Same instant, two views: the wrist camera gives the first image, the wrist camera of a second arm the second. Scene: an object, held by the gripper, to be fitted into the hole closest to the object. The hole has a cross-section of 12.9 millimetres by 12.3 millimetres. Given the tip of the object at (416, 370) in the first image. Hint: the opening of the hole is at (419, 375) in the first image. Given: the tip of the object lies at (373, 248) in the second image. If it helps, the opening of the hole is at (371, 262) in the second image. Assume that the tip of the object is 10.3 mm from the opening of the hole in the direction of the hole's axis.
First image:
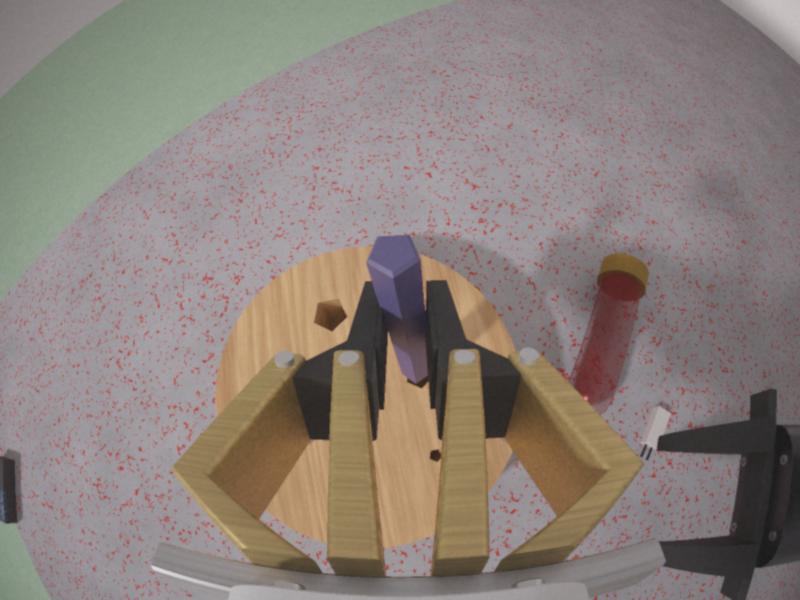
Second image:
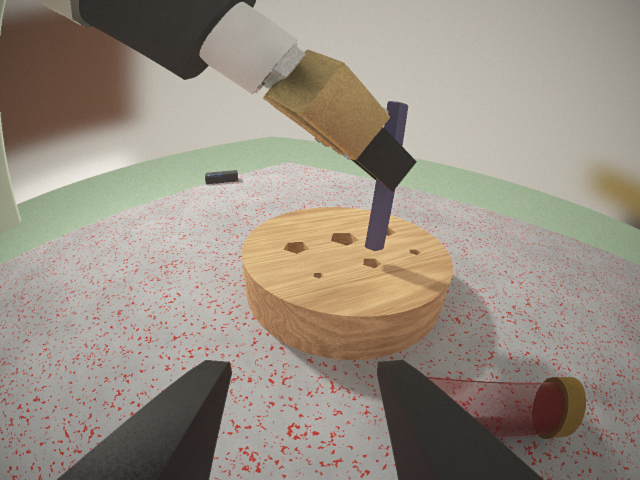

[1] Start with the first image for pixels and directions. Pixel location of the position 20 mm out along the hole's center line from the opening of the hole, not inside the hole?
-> (420, 366)

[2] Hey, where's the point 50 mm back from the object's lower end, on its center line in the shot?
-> (407, 325)

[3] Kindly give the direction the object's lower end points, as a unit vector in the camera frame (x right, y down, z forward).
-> [0.10, 0.46, 0.88]

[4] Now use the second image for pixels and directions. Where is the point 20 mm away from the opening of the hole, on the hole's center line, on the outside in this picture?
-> (375, 235)

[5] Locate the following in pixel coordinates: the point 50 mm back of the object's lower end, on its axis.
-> (387, 171)

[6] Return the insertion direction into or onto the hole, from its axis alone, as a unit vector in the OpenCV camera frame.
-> [-0.04, 0.89, 0.46]

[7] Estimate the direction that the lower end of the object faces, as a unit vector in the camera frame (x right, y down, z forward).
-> [-0.11, 0.92, 0.37]

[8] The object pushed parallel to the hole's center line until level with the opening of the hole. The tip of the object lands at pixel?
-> (371, 261)

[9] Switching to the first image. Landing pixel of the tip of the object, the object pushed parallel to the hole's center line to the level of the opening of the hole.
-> (415, 374)

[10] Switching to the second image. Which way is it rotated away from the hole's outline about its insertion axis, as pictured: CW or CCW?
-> CW

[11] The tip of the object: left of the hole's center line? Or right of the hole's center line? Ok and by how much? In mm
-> 0 mm

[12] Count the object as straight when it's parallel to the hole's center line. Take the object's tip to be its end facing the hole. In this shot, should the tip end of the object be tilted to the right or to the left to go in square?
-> It should be tilted to the right.

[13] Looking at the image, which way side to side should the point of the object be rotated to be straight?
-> Right

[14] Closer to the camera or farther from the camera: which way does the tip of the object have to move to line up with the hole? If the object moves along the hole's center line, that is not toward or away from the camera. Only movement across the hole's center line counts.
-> Closer

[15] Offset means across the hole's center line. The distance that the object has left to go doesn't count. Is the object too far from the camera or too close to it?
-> Too far from the camera, by 2 mm.

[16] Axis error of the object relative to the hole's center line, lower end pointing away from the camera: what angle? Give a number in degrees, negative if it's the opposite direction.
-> -6

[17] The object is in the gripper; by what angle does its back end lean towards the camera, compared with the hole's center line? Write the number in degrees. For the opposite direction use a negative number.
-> -6

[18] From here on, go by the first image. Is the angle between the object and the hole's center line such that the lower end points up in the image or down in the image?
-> Down

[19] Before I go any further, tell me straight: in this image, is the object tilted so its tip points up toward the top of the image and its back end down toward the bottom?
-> No
